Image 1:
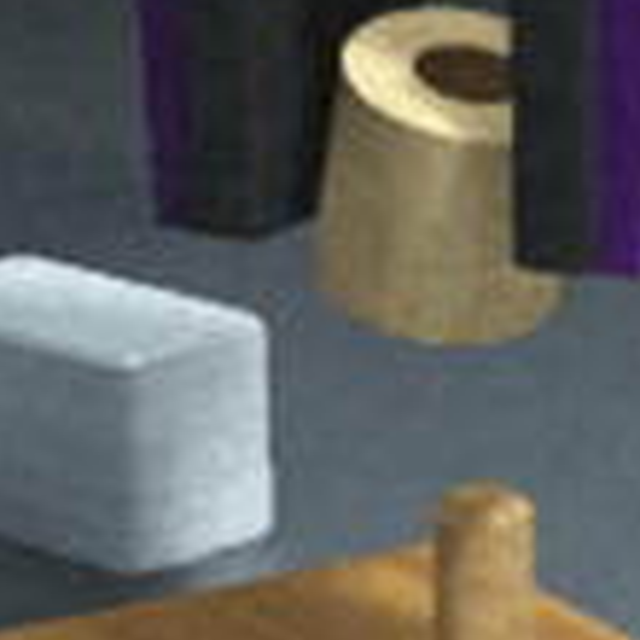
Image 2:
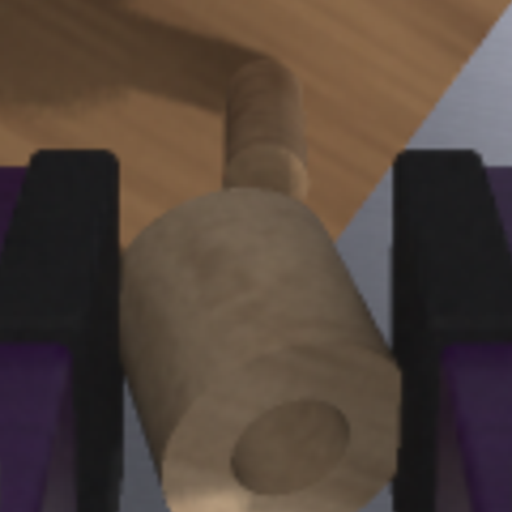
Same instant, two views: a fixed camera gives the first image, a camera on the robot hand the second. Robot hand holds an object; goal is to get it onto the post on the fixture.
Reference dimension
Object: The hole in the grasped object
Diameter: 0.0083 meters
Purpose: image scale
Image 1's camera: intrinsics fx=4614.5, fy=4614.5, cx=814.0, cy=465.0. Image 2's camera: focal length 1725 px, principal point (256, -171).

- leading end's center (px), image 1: (434, 277)
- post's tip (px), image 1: (481, 492)
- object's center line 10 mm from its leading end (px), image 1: (456, 158)
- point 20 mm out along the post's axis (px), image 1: (473, 223)
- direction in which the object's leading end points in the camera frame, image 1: [-0.19, 0.81, 0.55]
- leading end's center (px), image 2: (220, 283)
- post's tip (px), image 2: (265, 191)
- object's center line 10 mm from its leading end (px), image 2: (260, 376)
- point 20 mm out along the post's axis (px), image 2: (267, 321)
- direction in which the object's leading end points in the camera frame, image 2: [-0.29, -0.42, 0.86]
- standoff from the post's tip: 16 mm
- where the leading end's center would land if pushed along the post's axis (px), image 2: (223, 186)
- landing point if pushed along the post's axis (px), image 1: (441, 484)

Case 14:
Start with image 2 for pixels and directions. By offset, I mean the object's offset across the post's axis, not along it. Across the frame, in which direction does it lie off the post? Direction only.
left

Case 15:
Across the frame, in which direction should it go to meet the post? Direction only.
right

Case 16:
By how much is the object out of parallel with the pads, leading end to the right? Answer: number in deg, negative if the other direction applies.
-17

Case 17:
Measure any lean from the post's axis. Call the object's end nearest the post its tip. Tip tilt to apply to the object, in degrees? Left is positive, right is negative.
-17°

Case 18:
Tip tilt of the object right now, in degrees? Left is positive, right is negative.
+17°

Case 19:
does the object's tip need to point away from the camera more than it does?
yes

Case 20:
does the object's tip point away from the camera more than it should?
no

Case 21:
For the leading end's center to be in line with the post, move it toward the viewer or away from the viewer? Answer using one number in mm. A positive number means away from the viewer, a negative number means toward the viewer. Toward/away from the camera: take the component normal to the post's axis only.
0

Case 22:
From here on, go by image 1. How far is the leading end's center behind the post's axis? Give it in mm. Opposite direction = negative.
2

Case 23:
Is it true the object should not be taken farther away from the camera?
Yes
